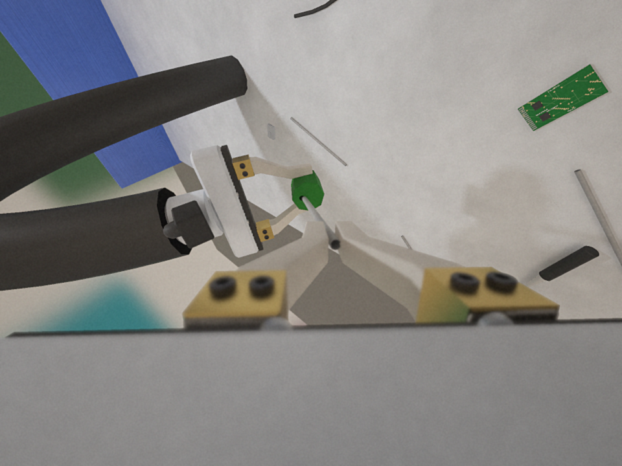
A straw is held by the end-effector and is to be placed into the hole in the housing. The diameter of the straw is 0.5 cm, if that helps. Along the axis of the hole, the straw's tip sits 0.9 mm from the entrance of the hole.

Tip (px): [304, 198]
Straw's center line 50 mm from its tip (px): [309, 206]
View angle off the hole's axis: 27 degrees
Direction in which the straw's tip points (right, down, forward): [-0.12, -0.28, 0.95]
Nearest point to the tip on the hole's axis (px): [302, 198]
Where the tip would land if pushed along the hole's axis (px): [304, 198]
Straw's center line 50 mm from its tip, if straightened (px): [309, 224]
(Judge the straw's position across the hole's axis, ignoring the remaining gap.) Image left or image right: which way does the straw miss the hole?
Image right
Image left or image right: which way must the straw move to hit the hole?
Image left
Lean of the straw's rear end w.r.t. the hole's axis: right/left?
Right
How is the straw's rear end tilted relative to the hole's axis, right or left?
Right
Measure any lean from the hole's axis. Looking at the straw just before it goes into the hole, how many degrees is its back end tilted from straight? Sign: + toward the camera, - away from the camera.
+19°
